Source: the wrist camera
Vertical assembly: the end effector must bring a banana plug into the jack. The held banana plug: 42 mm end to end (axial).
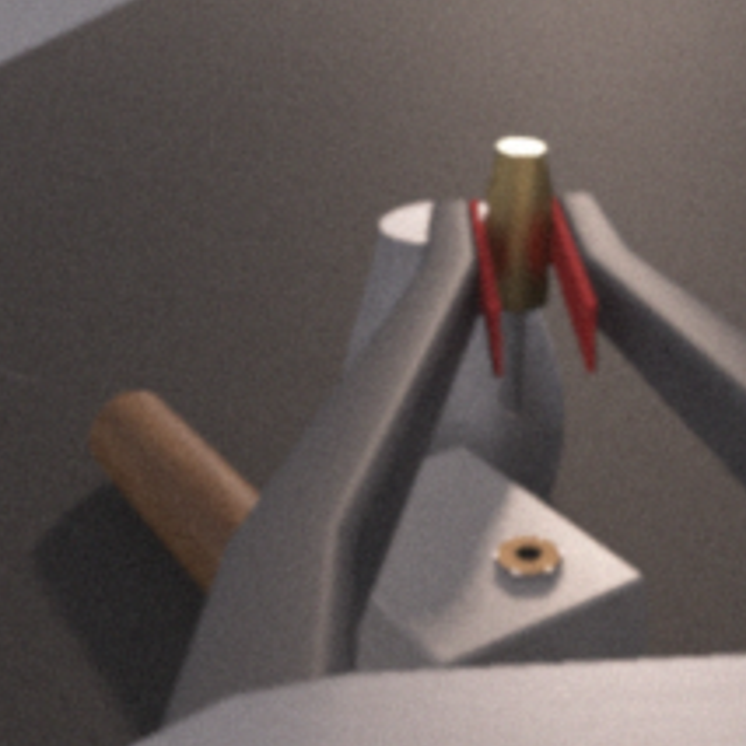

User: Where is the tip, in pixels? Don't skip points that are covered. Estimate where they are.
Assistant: (509, 409)

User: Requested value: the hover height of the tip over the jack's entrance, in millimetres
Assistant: 26.7

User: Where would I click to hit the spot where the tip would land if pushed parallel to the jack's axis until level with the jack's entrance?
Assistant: (515, 569)

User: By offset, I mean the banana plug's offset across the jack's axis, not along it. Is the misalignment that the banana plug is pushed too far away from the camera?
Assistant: No

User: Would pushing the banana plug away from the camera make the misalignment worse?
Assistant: No

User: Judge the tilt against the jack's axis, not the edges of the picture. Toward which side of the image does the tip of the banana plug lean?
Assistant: Left

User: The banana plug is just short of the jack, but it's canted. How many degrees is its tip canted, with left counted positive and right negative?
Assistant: +4°
